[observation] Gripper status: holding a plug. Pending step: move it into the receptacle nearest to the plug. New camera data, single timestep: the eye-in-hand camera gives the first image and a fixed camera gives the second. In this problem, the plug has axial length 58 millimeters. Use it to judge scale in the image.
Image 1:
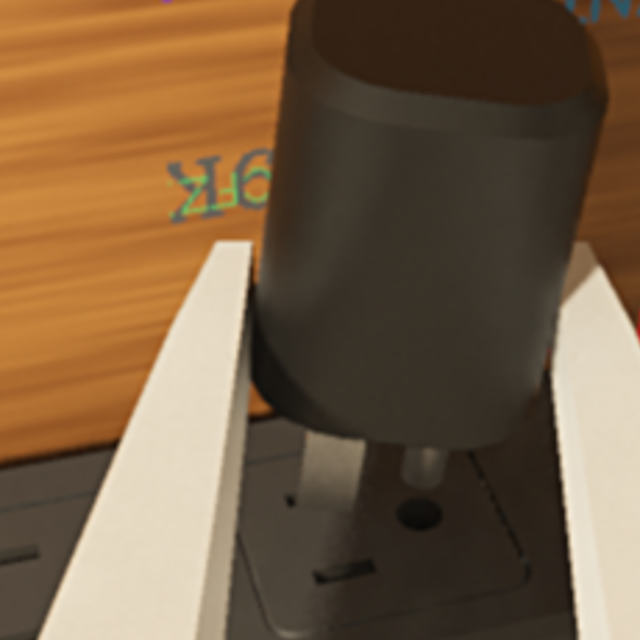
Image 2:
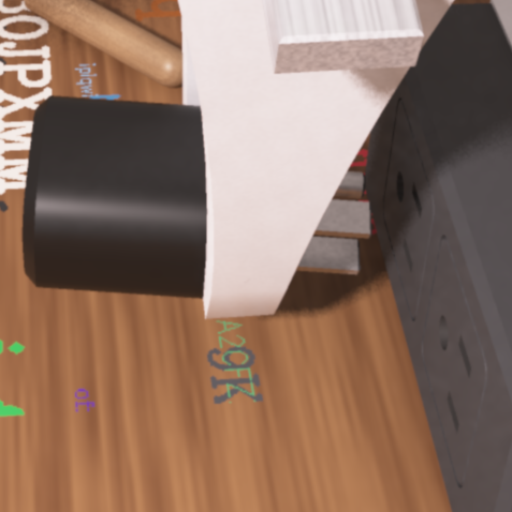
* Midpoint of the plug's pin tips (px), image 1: [370, 472]
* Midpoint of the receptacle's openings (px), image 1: [371, 523]
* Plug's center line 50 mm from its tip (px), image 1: [437, 106]
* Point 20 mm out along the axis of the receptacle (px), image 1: [375, 393]
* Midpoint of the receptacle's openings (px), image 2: [406, 208]
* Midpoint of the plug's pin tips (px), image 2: [364, 213]
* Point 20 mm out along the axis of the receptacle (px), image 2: [292, 212]
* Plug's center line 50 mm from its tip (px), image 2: [79, 194]
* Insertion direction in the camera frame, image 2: [1.00, -0.03, 0.05]
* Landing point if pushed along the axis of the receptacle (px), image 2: [405, 212]
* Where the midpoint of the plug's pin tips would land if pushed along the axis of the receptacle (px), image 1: [369, 518]
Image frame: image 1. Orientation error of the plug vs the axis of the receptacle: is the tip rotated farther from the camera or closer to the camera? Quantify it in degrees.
Farther, 1°
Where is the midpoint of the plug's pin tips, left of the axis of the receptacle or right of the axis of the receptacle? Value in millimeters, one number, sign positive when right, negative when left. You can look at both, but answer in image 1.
-0.2
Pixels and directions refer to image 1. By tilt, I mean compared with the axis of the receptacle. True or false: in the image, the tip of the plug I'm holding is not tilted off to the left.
False
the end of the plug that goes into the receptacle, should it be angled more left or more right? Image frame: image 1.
right
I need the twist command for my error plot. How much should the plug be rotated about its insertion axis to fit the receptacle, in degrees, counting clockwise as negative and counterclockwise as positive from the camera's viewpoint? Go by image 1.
18°
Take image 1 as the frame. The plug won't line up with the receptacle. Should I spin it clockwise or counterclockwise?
Spin it 18° counterclockwise.
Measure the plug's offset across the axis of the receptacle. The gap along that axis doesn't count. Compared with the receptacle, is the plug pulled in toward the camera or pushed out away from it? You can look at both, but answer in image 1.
Pushed out
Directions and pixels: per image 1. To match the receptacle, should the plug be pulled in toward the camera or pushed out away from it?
Pulled in
